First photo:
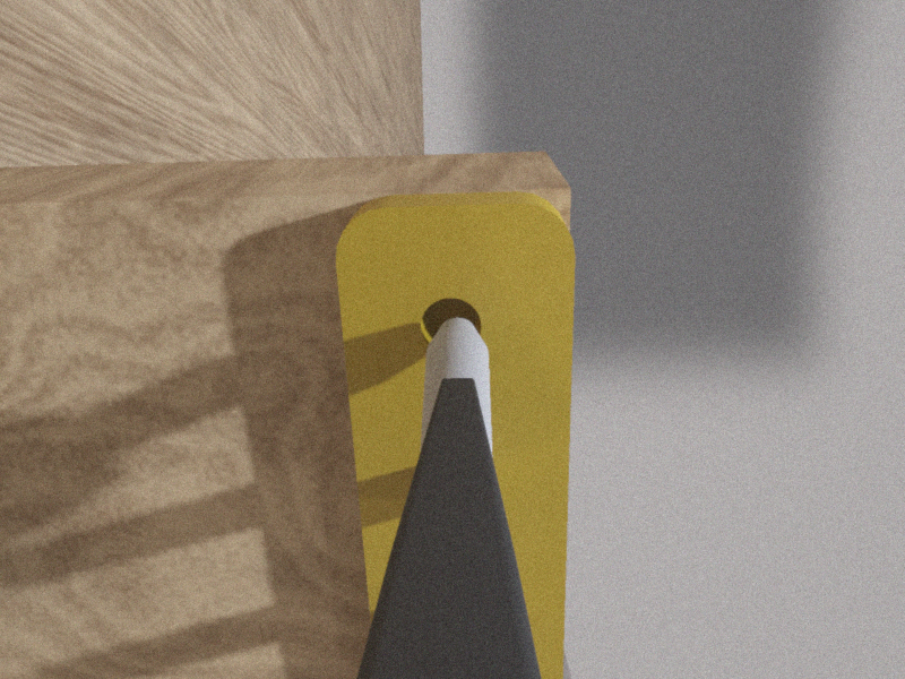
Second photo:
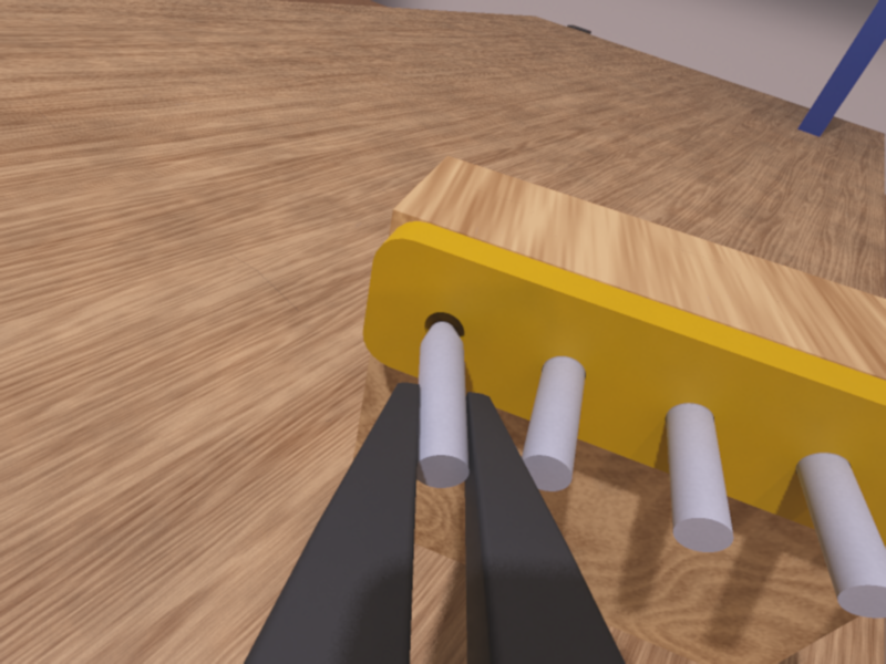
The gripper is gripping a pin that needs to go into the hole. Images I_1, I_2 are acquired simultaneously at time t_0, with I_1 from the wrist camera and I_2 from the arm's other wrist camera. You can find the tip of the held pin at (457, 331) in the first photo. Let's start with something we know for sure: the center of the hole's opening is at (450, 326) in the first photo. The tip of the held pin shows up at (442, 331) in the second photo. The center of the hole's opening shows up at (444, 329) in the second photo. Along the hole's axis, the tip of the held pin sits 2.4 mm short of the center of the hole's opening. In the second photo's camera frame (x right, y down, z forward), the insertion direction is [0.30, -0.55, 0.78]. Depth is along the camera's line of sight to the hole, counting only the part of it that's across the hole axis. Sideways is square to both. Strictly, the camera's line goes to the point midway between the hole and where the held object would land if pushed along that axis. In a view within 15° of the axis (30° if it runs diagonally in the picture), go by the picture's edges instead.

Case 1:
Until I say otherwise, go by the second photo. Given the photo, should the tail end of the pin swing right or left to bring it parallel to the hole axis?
left
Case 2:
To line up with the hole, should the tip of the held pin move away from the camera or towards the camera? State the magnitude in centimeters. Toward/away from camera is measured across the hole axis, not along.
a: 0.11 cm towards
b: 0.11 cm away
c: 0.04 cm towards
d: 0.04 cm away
b
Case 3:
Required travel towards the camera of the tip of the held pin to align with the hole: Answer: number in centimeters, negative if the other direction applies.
-0.11
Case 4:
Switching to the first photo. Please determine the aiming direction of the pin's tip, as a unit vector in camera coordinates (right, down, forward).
[0.00, -0.63, 0.77]
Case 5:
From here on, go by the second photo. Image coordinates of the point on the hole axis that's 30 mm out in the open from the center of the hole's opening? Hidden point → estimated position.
(400, 411)
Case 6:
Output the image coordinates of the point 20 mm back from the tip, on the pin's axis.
(441, 391)
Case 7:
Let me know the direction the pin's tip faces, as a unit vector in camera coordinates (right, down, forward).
[0.00, -0.63, 0.77]
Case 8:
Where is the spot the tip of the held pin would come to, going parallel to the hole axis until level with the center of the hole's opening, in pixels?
(445, 326)
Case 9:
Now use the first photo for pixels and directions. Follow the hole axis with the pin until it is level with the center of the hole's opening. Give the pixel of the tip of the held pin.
(457, 326)
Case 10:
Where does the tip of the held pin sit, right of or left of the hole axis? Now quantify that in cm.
0.12 cm right
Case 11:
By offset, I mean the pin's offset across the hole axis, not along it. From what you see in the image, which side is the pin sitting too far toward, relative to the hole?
The right
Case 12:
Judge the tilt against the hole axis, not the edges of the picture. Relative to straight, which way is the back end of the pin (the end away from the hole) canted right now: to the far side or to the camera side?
Far side
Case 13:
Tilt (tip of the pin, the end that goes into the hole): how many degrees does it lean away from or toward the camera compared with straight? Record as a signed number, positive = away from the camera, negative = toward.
-17.5°
